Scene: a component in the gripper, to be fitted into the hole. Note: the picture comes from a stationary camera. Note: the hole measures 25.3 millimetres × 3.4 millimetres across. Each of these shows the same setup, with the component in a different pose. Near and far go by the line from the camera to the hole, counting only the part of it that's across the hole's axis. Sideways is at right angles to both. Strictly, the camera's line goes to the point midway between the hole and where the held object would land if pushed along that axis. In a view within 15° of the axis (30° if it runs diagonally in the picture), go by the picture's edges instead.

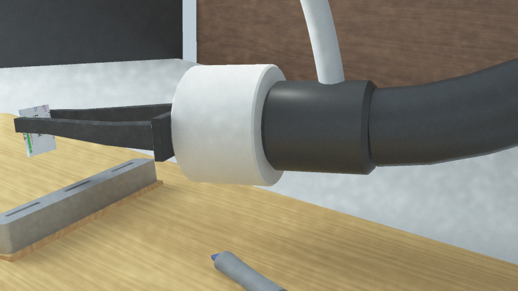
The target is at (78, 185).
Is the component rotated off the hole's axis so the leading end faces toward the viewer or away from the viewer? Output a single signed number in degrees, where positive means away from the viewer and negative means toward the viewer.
-3

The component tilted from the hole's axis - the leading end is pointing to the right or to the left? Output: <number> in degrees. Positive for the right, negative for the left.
1

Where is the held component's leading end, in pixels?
(42, 152)

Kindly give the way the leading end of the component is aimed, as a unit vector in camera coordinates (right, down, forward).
[0.12, 0.98, 0.18]

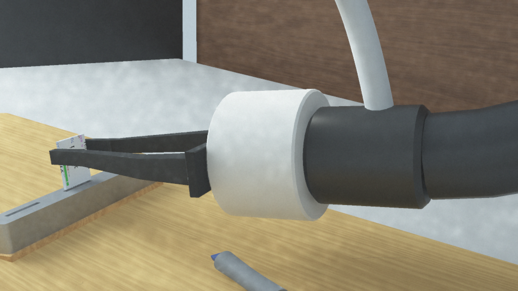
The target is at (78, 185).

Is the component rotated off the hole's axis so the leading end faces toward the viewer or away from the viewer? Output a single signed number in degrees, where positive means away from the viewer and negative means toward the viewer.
0

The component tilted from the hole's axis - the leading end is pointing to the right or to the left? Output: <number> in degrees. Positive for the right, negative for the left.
0

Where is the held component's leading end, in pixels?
(78, 184)

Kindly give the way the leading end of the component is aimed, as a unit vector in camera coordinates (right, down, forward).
[0.09, 0.97, 0.21]

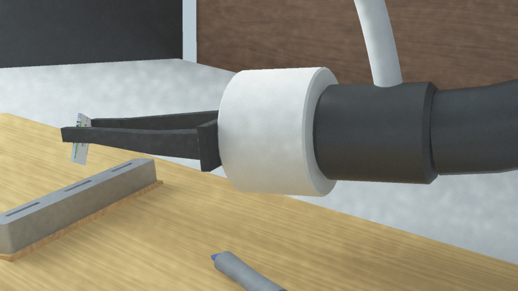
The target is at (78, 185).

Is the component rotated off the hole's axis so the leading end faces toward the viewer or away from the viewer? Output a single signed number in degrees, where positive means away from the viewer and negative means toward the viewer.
-15

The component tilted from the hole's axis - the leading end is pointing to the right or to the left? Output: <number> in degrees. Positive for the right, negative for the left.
-18

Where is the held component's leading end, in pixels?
(77, 163)

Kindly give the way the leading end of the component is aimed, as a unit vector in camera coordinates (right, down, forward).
[-0.13, 0.98, -0.13]

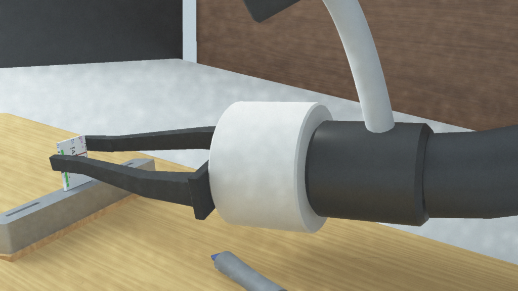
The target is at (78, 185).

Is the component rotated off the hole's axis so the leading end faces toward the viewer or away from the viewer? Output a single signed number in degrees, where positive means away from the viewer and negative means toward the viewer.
0

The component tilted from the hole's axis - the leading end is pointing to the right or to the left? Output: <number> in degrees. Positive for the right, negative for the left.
0

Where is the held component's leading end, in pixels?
(78, 185)

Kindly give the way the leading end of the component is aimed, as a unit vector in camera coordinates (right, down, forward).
[0.09, 0.97, 0.21]

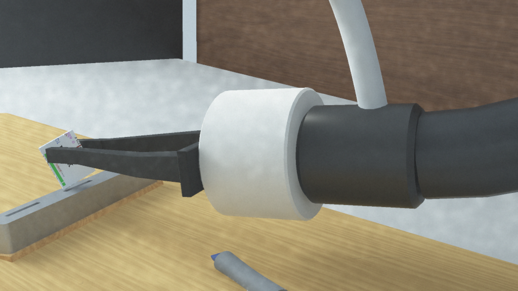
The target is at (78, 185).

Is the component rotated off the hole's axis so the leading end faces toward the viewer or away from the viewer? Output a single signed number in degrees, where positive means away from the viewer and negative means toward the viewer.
4

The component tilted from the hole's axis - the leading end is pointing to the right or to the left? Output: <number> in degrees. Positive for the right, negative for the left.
19

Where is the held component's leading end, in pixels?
(79, 179)

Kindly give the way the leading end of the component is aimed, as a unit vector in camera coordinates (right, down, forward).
[0.37, 0.85, 0.36]

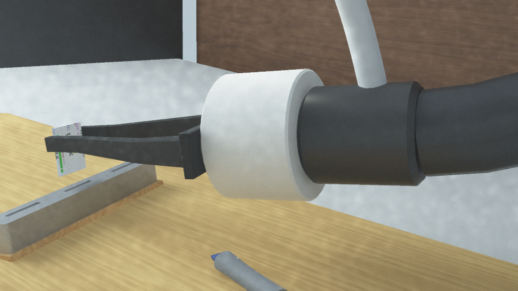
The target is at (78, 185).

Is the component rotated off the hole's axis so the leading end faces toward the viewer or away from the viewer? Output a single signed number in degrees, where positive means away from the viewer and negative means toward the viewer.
0

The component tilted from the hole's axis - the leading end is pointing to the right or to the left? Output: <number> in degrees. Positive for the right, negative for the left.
-2

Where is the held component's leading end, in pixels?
(72, 172)

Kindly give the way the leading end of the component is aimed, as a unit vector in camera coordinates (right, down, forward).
[0.06, 0.98, 0.20]

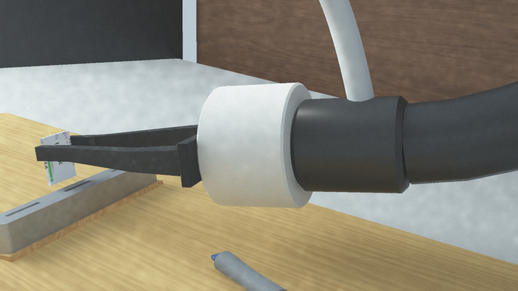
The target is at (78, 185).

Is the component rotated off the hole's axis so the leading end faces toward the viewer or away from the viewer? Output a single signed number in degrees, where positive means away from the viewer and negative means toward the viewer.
0

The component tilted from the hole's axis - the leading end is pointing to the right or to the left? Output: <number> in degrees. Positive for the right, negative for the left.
0

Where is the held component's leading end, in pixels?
(62, 180)

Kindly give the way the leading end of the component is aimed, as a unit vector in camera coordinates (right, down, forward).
[0.09, 0.97, 0.21]

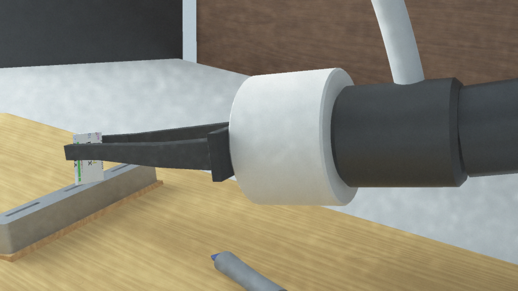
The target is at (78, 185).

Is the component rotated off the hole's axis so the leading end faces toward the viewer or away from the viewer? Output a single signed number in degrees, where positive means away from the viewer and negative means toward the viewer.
-6

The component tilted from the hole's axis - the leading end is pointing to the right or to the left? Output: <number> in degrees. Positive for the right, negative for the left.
-6

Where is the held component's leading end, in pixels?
(90, 182)

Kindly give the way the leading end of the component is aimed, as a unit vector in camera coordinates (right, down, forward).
[0.03, 1.00, 0.08]
